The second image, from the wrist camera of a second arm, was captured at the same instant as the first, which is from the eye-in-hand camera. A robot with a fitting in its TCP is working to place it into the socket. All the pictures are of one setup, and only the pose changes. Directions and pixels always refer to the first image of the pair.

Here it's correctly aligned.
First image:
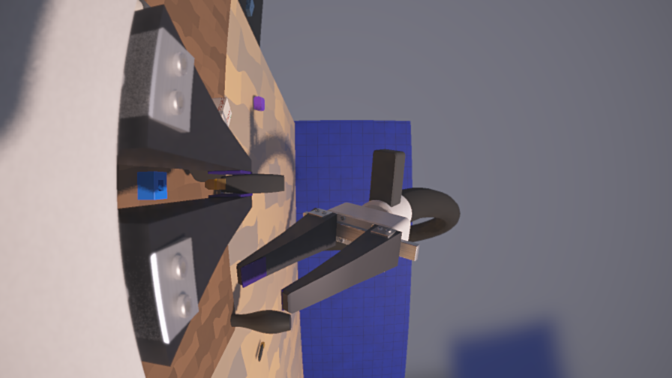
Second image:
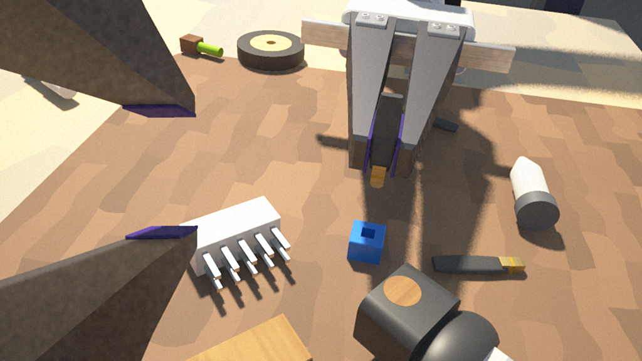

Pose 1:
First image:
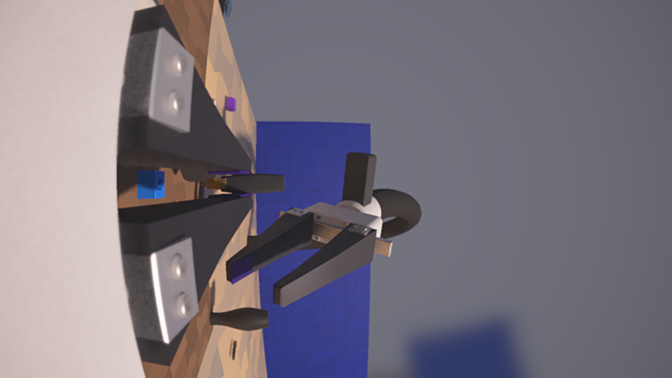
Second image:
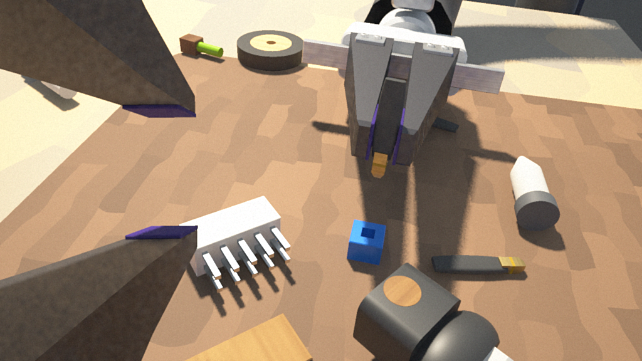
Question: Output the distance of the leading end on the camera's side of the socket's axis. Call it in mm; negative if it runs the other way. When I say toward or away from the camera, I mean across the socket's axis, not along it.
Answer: 5.8
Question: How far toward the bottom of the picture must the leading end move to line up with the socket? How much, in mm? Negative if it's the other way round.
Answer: -0.3
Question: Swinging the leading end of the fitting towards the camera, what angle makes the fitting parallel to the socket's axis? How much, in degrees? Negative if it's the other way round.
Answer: 8
